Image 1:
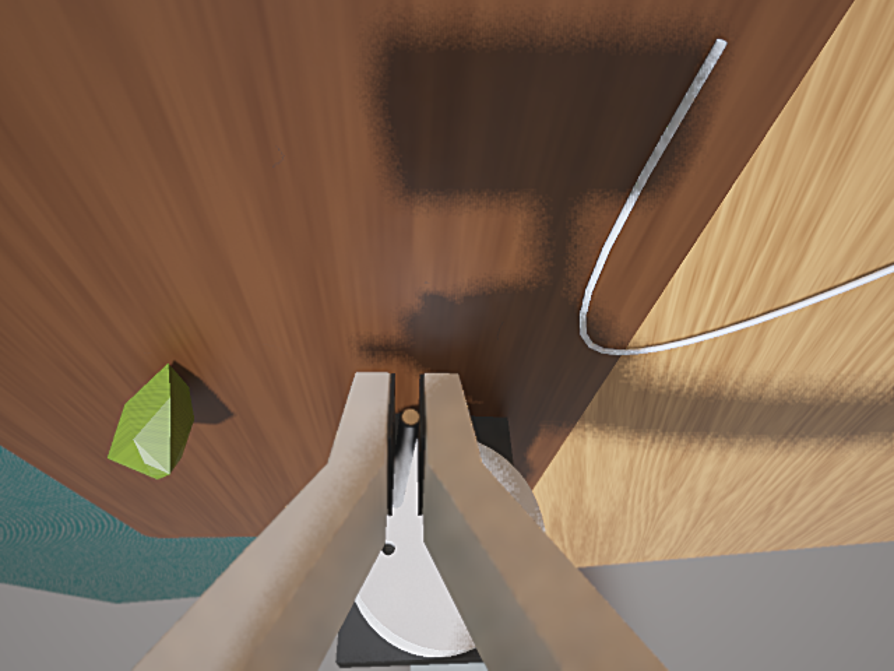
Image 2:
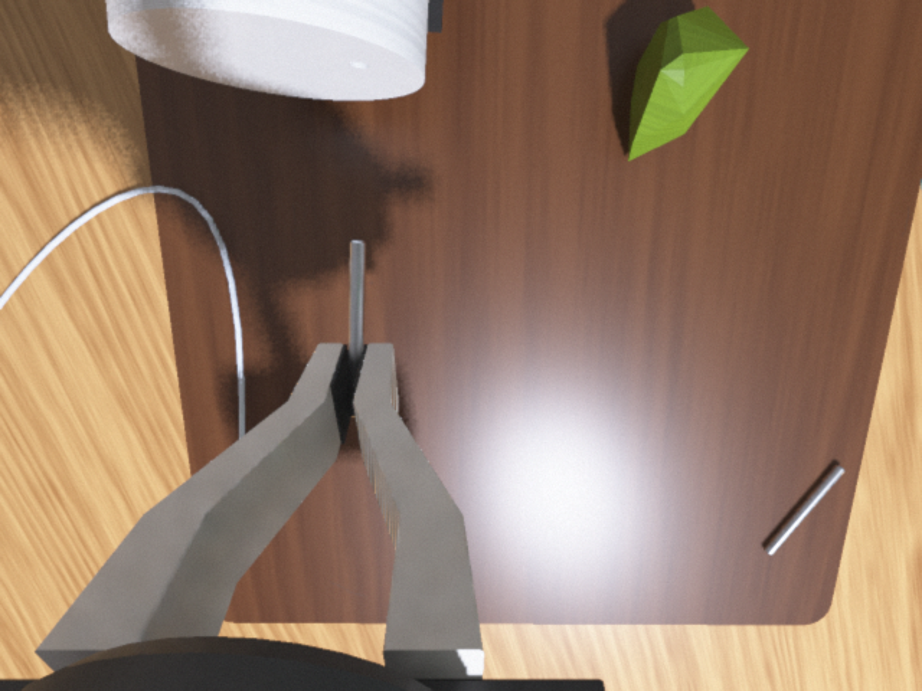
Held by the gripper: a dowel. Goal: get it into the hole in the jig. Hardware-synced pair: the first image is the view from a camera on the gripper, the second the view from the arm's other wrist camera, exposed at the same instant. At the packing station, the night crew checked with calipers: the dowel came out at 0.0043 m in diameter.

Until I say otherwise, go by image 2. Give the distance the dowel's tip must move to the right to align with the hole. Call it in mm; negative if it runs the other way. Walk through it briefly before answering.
Leading end at (358, 240), hole at (359, 65)
Gap along the axis ≈ 42.6 mm
Pushed straight in, it lands at (361, 68)
Its miss has a component of 2.2 px to the right
Scale that way ≈ 4.12 px/mm
Offset = 2.2 / 4.12 = 0.5 mm
Answer: -0.5
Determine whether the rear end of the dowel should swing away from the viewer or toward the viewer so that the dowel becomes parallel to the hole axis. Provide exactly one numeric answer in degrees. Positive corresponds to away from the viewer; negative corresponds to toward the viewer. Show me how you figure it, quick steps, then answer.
Leading end at (358, 240)
50 mm back along its center line: (354, 413)
If it were straight, that would be at (354, 413)
The difference has a component of 0.0 px away from the viewer
At about 1.27 px/mm, that's 0.0 / 1.27 = 0.0 mm
Its rear end leans asin(0.0 / 50) = 0° that way
Answer: 0
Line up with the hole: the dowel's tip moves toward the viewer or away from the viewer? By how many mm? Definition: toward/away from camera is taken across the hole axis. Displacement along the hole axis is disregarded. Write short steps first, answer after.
Image 2: leading end at (358, 240), hole at (359, 65)
Image 1: leading end at (395, 500), hole at (388, 548)
Let g be the gap along the axis, d the offset away from image 2's camera, and s the offset to the right in image 2
s ≈ 0.5 mm
In image 2 it looks 41.9 mm out along the axis: 0.97 g + 0.24 d = 41.9
In image 1 it looks 12.1 mm out along the axis: 0.23 g + 0.97 d + 0.03 s = 12.1
Solving: g = 42.6 mm, d = 2.4 mm
Answer: toward, 2.4 mm
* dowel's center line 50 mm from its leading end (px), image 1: (410, 418)
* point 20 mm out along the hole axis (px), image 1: (391, 532)
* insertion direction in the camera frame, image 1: [-0.15, 0.61, 0.78]
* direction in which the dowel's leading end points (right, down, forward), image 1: [-0.15, 0.61, 0.78]
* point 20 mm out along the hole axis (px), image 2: (357, 151)
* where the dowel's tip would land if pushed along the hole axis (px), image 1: (388, 540)
